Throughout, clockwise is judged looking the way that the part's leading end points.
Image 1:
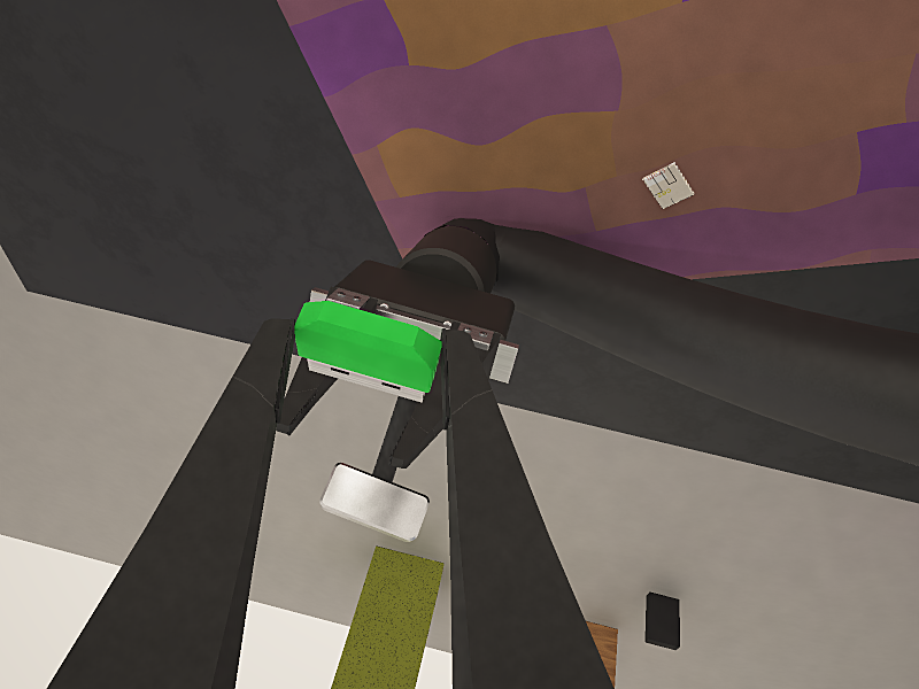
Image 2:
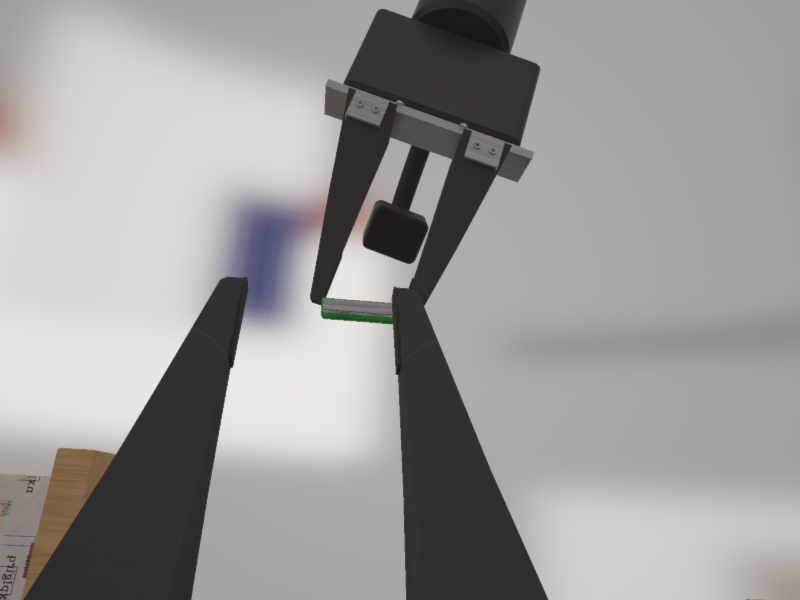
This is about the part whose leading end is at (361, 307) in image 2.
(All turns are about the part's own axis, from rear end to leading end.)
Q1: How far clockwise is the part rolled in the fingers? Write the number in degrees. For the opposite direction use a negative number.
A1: +15
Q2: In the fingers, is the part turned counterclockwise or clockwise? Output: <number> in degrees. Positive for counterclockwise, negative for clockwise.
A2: -15
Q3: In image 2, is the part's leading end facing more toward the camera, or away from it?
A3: toward
